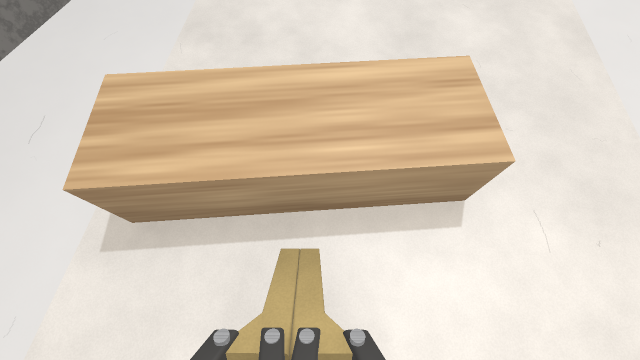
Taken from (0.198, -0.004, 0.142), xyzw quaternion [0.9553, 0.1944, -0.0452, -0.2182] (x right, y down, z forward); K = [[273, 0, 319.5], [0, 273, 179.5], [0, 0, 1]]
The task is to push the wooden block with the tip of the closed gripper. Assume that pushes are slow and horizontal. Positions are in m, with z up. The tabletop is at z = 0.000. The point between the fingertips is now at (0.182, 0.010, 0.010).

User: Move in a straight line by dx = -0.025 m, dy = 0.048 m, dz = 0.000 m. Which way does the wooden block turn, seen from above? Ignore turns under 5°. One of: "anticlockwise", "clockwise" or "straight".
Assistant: straight

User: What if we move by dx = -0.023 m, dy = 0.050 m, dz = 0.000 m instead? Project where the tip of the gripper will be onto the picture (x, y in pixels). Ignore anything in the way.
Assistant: (300, 163)

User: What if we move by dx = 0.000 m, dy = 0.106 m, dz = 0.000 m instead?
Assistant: (372, 103)
